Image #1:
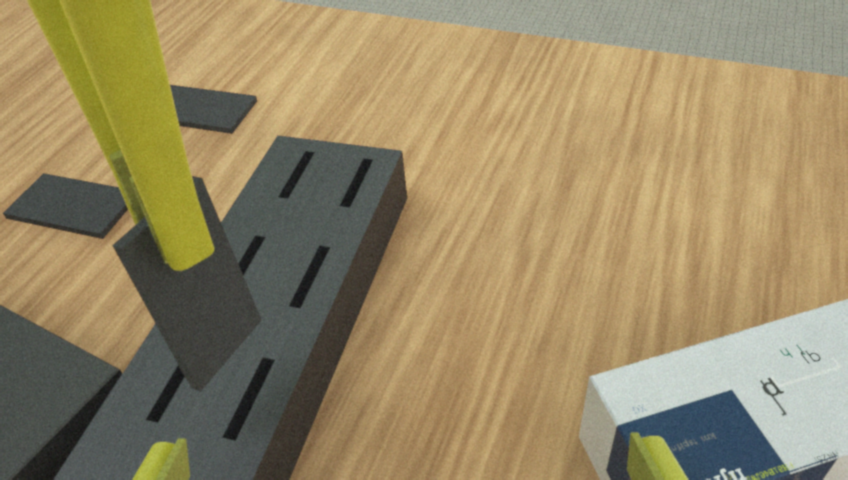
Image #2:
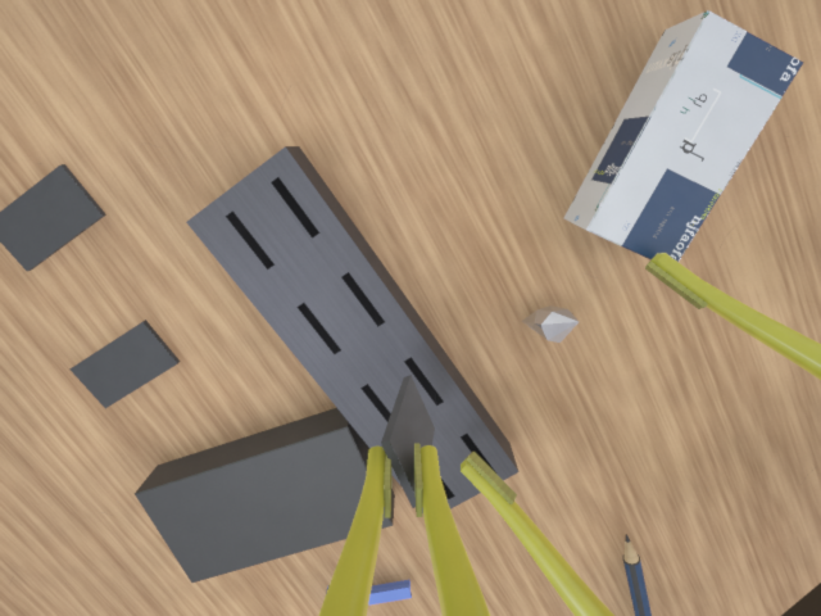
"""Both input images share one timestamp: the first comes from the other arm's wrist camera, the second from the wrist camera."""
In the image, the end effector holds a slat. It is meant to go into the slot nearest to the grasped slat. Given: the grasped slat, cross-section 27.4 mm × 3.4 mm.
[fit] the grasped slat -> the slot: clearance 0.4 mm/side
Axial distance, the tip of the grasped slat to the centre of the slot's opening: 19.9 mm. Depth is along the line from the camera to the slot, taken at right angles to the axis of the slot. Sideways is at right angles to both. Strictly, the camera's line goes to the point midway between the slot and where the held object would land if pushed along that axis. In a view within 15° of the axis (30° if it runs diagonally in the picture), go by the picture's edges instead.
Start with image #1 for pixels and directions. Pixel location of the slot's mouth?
(249, 397)
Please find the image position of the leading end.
(228, 353)
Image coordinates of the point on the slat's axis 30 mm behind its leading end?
(190, 274)
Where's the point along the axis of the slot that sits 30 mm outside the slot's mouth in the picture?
(223, 335)
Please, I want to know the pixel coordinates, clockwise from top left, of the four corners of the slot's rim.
(262, 357), (275, 359), (235, 440), (221, 437)
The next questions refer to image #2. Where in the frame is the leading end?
(419, 402)
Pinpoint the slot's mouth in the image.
(424, 381)
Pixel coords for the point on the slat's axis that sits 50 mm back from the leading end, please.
(401, 473)
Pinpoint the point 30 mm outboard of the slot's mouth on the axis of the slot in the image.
(425, 414)
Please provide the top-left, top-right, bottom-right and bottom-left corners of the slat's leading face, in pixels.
(403, 377), (411, 374), (435, 428), (428, 430)
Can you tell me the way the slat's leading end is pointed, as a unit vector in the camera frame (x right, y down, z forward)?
[0.14, -0.32, 0.94]
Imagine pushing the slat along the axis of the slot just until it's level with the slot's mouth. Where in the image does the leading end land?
(419, 382)
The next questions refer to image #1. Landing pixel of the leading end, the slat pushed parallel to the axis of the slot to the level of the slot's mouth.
(245, 392)
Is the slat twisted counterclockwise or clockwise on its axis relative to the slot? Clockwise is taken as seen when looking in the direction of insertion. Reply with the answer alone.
clockwise
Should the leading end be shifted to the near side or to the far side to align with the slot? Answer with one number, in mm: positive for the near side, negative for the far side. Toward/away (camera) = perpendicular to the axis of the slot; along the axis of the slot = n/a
2.2
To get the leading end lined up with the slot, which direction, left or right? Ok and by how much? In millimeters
right, 0.7 mm
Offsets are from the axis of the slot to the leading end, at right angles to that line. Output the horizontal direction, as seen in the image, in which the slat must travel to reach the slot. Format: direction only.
right
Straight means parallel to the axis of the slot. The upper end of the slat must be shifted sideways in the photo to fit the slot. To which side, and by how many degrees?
Right, 1.6°
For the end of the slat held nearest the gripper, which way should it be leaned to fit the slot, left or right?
right
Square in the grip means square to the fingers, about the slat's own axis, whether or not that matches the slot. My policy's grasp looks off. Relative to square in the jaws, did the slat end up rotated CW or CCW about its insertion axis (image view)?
CCW
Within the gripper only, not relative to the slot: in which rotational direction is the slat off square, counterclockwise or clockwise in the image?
Counterclockwise
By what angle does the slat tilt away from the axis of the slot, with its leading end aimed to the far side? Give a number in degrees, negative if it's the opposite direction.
-7.3
